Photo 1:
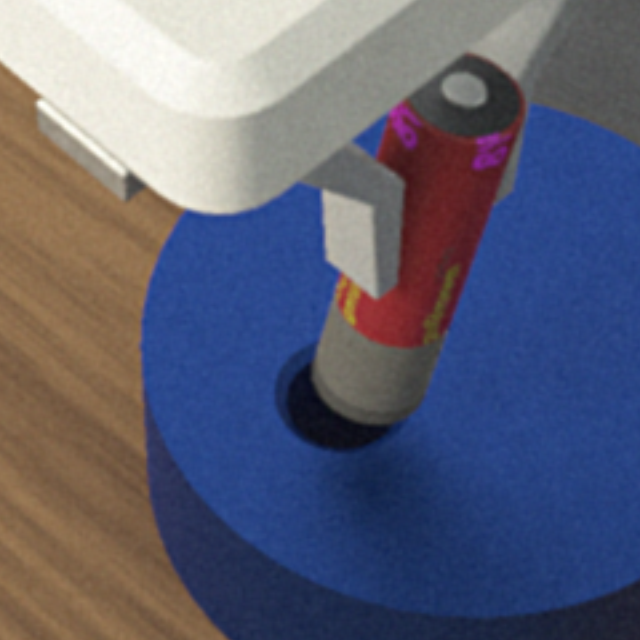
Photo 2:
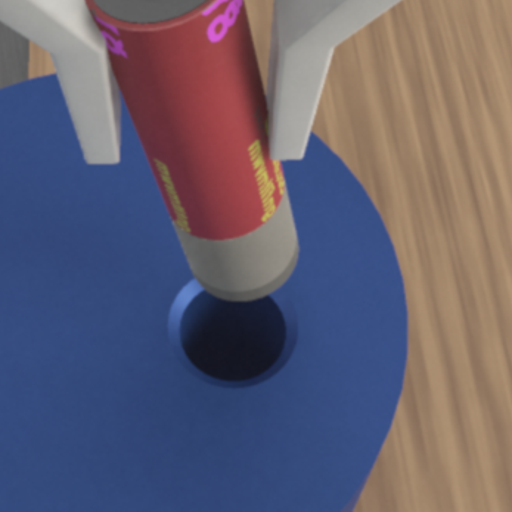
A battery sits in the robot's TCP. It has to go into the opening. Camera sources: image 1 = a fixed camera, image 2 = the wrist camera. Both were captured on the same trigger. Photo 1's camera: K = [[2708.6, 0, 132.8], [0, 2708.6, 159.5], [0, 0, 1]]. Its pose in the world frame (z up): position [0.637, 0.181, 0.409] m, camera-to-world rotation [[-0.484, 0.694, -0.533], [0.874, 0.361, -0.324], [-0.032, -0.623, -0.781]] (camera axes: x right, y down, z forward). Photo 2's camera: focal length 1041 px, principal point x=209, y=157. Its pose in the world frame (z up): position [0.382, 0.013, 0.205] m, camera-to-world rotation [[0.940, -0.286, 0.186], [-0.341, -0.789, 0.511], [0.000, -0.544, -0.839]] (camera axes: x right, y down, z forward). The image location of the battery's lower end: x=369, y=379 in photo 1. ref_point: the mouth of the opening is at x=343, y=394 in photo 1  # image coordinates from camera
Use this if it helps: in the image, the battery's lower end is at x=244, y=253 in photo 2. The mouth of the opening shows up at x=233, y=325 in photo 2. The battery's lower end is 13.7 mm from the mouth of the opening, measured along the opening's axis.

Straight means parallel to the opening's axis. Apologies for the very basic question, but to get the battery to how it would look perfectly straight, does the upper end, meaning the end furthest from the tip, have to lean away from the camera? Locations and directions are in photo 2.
No
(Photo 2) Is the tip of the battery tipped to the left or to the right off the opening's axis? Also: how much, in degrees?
11° right
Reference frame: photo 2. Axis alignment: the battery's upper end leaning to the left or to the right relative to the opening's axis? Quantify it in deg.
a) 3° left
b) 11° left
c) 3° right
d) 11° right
b
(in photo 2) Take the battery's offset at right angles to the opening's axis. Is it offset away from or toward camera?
Away
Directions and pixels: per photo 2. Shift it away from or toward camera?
Toward
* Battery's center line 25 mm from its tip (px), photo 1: x=402, y=277
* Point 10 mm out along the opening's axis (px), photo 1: x=345, y=359
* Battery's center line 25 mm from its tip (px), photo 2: x=217, y=167
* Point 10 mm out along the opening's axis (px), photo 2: x=234, y=301
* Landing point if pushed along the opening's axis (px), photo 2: x=241, y=289
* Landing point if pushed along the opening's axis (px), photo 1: x=366, y=426
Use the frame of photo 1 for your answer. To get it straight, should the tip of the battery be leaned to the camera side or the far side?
Lean it 6° to the far side.
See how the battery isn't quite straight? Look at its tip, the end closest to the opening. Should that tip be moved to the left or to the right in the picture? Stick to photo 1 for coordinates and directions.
Right
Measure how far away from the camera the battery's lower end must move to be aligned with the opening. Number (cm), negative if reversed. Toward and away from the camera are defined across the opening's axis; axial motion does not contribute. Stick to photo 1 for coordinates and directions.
0.60
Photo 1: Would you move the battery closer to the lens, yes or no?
No
